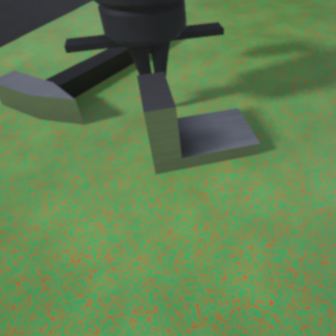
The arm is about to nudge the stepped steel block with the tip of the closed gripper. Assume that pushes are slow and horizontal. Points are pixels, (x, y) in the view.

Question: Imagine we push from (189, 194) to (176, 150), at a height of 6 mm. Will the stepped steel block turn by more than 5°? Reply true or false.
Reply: true
